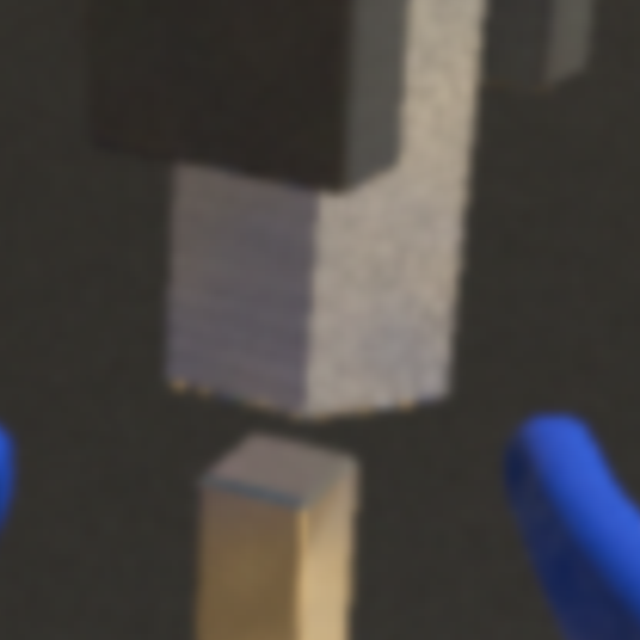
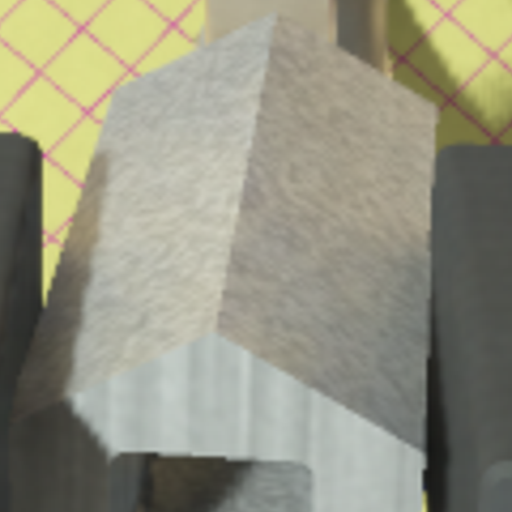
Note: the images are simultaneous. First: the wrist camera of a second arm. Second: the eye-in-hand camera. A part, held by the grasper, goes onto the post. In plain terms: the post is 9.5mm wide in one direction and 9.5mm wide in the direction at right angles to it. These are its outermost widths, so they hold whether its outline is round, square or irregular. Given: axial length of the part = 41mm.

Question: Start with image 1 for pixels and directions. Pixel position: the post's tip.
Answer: (278, 465)

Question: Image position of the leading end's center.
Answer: (305, 364)

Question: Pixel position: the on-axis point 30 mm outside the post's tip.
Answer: (295, 88)

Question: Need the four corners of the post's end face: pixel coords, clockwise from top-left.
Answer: (208, 473), (255, 434), (347, 456), (304, 498)

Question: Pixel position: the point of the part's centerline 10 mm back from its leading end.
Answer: (314, 236)

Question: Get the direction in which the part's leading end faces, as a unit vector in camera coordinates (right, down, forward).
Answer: [-0.05, 0.92, 0.39]

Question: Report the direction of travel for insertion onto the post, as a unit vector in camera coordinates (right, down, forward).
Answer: [-0.03, 0.89, 0.45]

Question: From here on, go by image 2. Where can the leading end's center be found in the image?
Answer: (272, 180)

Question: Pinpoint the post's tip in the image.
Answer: (274, 150)

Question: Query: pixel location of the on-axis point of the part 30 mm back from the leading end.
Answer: (231, 425)

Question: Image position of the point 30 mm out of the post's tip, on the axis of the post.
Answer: (275, 364)

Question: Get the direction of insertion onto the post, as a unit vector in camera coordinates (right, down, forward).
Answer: [0.01, -0.30, 0.95]

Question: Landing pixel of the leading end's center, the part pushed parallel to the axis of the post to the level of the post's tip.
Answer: (272, 124)

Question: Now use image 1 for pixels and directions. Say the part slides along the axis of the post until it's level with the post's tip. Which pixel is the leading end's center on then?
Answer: (300, 470)

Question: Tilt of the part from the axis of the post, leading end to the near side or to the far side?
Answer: Near side

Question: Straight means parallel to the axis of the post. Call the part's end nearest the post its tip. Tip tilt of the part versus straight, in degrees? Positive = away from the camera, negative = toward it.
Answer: -4°

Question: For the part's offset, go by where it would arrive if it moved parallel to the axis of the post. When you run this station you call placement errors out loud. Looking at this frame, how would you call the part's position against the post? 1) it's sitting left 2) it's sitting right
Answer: 2

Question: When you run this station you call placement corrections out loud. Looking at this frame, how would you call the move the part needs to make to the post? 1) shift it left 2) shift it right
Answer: 1

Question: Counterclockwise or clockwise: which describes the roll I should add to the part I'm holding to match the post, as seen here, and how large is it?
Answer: Counterclockwise, 6°.

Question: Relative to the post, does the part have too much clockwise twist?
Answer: Yes.

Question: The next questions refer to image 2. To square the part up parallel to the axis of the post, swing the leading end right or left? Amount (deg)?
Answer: Left, 4 deg
